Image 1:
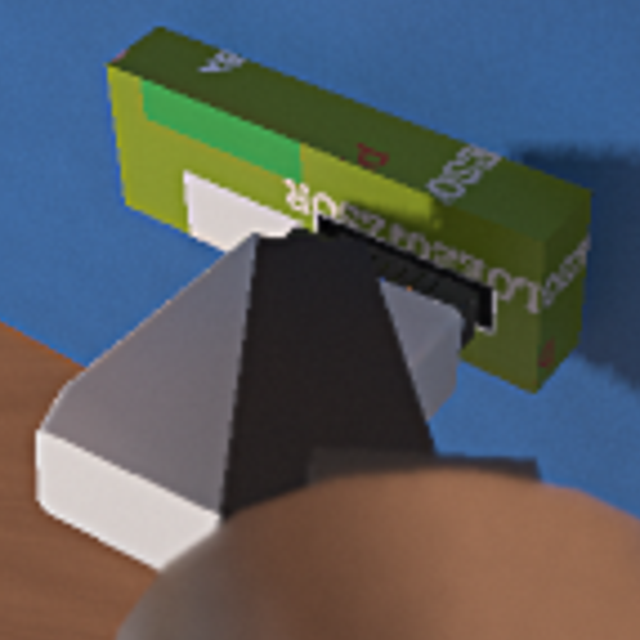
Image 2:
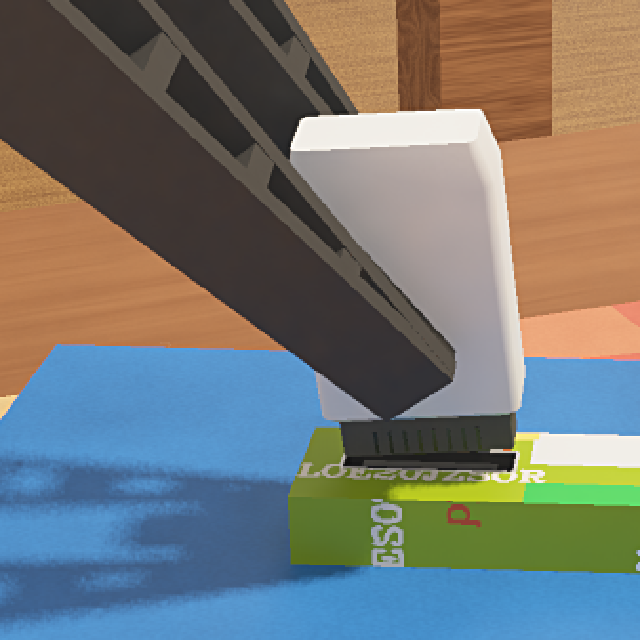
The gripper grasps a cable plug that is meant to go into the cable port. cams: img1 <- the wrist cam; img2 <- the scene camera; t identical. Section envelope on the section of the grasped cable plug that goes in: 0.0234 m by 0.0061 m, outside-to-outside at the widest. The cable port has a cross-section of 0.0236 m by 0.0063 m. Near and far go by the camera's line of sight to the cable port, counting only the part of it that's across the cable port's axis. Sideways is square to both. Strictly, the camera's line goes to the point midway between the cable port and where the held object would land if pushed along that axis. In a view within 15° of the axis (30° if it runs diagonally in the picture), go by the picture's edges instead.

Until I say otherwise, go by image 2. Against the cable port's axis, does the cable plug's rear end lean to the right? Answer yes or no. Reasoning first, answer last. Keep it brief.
Tip at (431, 441)
30 mm back along its center line: (404, 250)
If it were straight, that would be at (427, 235)
The difference has a component of 23.0 px to the left
At about 7.65 px/mm, that's 23.0 / 7.65 = 3.0 mm
Its rear end leans asin(3.0 / 30) = 6° that way, so its tip points to the right
So: No

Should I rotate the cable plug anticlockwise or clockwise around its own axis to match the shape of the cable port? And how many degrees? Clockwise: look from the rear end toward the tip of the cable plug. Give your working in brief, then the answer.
Across its tip, its midline runs from (347, 445) to (516, 437)
Matched to the cable port, that would run from (347, 445) to (516, 437)
So it's rolled about 0°
So: 0 degrees

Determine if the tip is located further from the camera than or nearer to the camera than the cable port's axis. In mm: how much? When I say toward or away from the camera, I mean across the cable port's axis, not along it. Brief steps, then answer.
Image 2: tip at (431, 441), cable port at (430, 459)
Image 1: tip at (383, 279), cable port at (402, 270)
Let g be the gap along the axis, d the offset away from image 2's camera, and s the offset to the right in image 2
s ≈ 0.3 mm
In image 2 it looks 2.5 mm out along the axis: 0.9 g + 0.43 d = 2.5
In image 1 it looks -0.8 mm across the axis (right is positive): 0.63 d - 0.78 s = -0.8
Solving: g = 3.2 mm, d = -0.9 mm
So: Nearer, 0.9 mm

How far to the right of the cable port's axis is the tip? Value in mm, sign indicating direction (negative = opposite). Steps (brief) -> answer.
Tip at (431, 441), cable port at (430, 459)
Gap along the axis ≈ 3.2 mm
Pushed straight in, it lands at (432, 462)
Its miss has a component of 1.9 px to the right
Scale that way ≈ 7.25 px/mm
Offset = 1.9 / 7.25 = 0.3 mm
So: +0.3

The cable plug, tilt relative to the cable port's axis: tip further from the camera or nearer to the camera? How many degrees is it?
Further, 8 degrees

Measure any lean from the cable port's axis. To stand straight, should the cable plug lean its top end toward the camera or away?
away
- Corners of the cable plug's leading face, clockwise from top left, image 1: (296, 223), (480, 291), (475, 337), (294, 267)
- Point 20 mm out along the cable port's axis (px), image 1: (299, 374)
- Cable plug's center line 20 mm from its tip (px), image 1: (290, 368)
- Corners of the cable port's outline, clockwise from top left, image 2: (349, 447), (516, 452), (513, 471), (341, 467)
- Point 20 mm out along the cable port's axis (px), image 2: (427, 325)
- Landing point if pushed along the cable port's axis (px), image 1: (399, 263)

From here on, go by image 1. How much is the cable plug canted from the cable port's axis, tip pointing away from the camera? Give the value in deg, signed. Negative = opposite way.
+10
